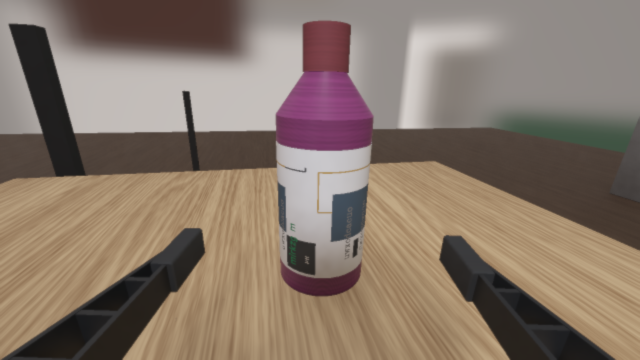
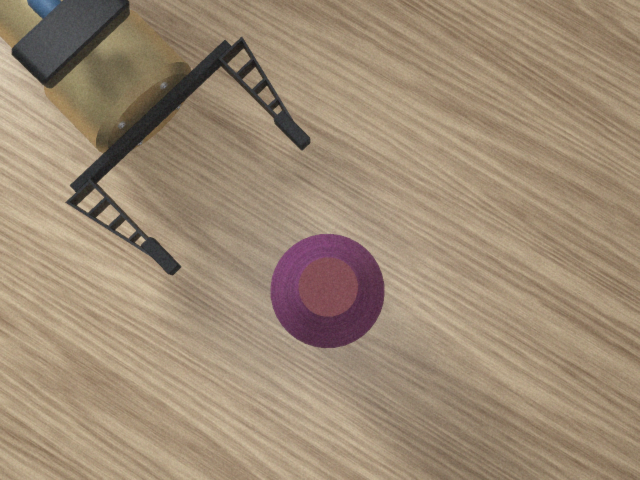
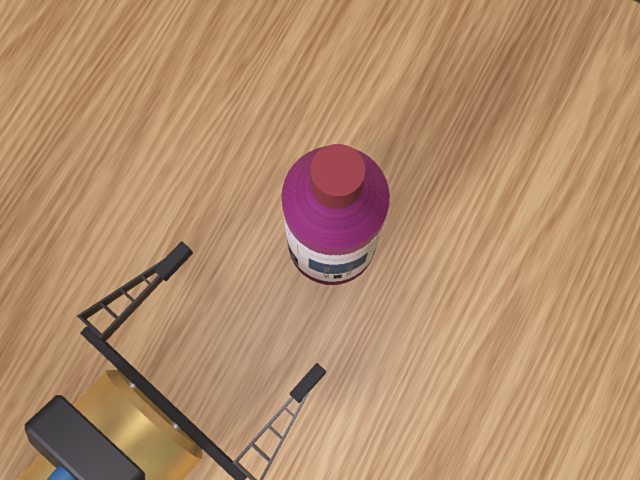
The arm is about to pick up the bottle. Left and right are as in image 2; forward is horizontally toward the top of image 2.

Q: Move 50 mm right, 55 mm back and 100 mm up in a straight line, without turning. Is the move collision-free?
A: Yes.
